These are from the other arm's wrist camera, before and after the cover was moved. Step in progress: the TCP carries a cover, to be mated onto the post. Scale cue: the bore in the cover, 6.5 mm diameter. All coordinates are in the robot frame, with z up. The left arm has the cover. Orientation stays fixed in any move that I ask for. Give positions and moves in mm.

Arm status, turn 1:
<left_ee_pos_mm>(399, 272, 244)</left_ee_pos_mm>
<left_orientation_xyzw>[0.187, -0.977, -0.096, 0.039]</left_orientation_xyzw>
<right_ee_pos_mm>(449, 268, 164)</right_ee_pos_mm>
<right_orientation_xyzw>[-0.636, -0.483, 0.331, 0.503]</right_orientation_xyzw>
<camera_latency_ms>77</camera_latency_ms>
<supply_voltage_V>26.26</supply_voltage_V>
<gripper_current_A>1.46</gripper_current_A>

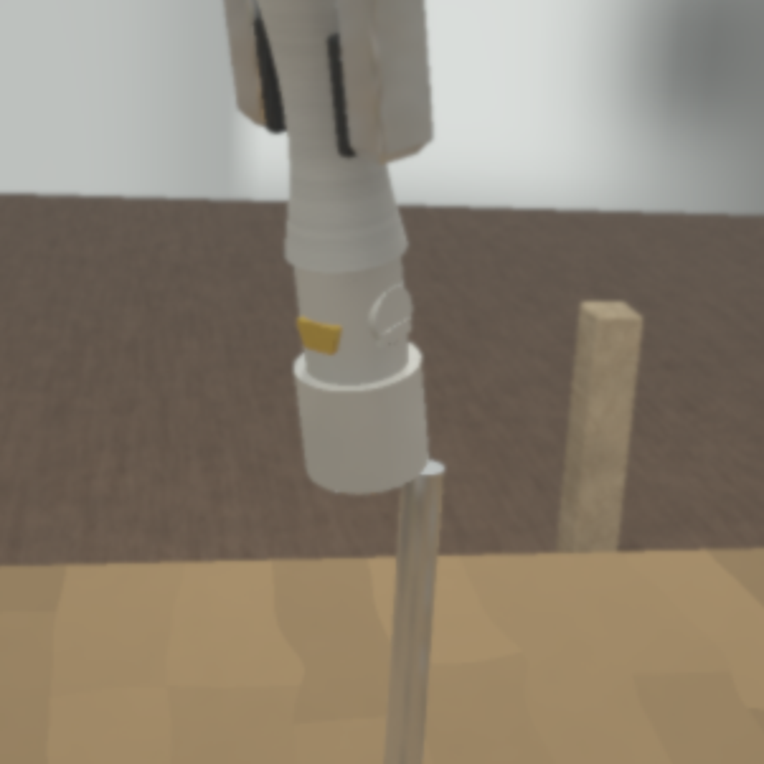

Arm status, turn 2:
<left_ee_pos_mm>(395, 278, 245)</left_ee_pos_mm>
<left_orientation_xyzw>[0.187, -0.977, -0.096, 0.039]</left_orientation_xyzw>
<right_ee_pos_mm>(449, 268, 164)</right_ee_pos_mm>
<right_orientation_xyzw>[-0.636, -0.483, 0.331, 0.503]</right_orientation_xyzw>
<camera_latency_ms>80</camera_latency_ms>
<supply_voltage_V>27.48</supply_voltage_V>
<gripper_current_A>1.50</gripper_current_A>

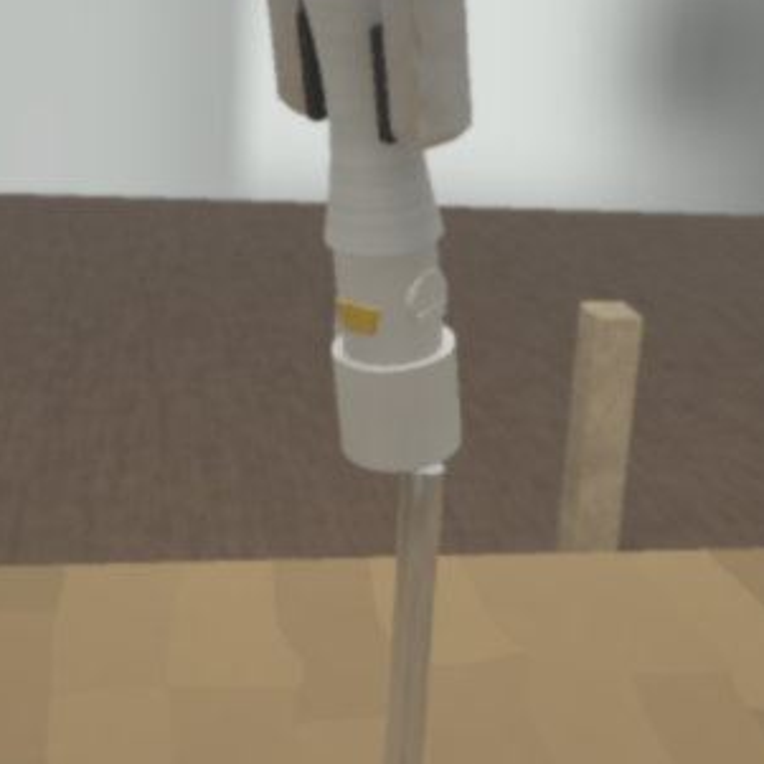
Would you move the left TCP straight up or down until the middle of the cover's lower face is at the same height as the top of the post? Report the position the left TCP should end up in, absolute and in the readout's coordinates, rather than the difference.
(395, 278, 240)

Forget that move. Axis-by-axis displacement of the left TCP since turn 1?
(-4, 6, 1)

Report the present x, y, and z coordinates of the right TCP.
(449, 268, 164)

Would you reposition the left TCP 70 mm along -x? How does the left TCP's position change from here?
(-70, 0, 0)
